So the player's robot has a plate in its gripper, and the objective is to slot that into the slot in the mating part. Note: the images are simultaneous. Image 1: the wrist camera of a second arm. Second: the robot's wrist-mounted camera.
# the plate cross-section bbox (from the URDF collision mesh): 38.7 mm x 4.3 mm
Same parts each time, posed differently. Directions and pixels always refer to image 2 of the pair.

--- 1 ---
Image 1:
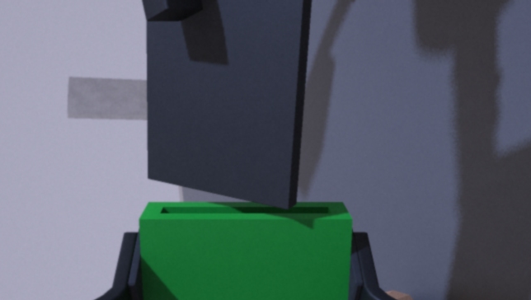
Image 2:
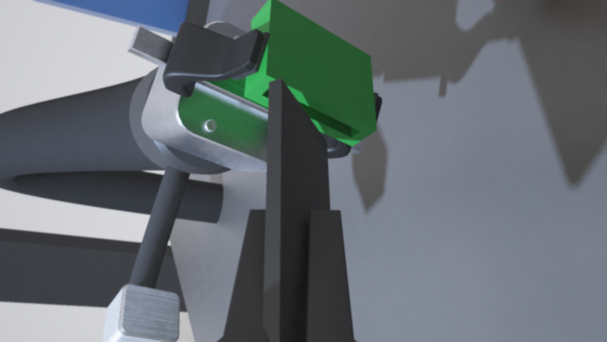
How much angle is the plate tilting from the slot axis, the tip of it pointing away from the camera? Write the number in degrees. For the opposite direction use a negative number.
-2
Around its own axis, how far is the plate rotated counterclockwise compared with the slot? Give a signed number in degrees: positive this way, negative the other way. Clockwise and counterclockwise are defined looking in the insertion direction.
-30
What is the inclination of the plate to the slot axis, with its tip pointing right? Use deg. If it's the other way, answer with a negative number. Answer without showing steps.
-2
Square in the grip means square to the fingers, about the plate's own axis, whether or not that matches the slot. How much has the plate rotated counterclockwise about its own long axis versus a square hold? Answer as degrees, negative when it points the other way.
+21

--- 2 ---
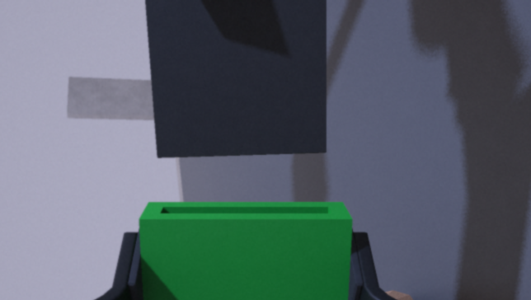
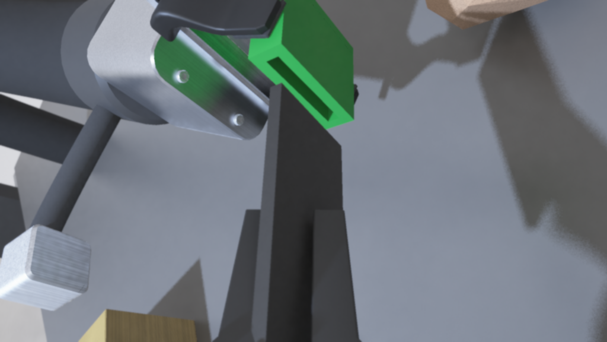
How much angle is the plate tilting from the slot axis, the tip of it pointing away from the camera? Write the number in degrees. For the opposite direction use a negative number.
+3
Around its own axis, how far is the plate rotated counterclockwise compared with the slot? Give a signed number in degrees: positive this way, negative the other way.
-2
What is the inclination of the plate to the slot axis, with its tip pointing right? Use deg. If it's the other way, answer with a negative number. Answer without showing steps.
-1
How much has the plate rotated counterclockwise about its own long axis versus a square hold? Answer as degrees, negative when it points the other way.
+30

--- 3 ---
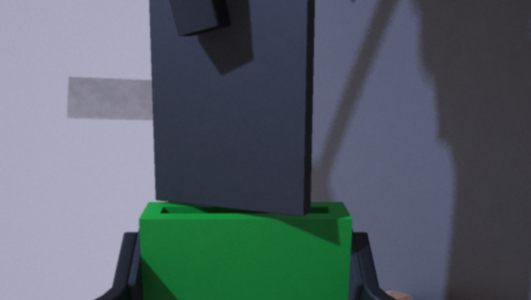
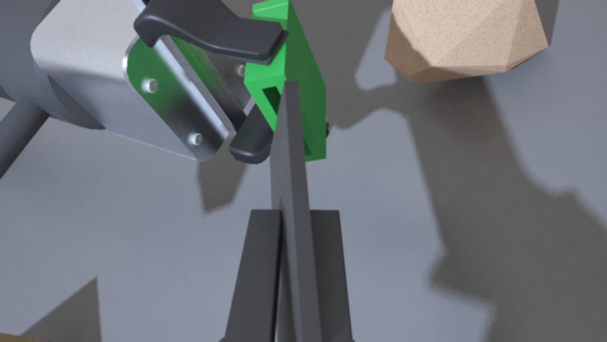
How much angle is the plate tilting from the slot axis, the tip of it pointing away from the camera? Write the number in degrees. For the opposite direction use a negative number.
+2
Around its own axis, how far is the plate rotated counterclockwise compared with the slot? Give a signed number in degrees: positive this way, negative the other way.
-28
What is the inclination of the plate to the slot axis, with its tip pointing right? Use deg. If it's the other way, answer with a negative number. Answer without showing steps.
-5
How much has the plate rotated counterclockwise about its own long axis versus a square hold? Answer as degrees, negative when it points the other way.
-12

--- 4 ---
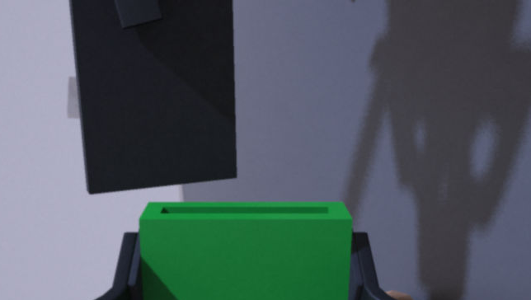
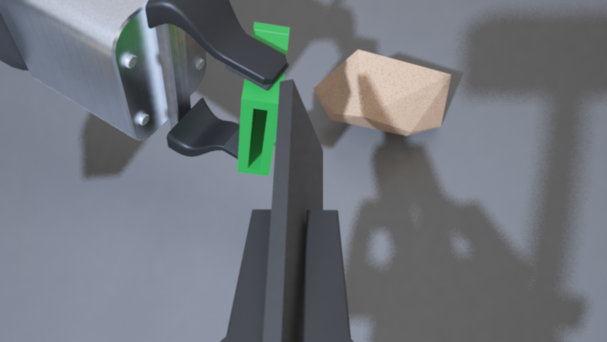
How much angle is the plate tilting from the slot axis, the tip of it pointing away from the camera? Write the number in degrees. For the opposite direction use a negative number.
+1
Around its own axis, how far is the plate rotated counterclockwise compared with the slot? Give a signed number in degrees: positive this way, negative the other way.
+24
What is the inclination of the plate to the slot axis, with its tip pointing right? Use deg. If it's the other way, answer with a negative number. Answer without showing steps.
-2
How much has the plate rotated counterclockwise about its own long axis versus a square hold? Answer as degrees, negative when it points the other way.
+14

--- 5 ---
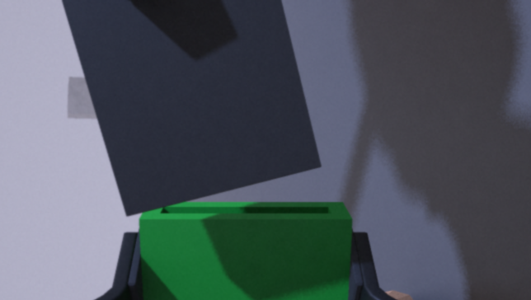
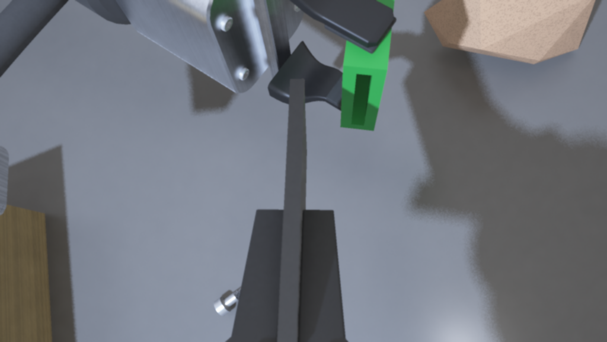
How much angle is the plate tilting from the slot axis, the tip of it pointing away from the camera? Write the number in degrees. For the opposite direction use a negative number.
+15
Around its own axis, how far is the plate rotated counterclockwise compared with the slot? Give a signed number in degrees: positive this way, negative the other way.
0
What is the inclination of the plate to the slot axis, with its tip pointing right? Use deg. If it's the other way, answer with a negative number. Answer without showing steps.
-7
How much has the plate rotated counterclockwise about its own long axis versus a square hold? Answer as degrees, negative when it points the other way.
0
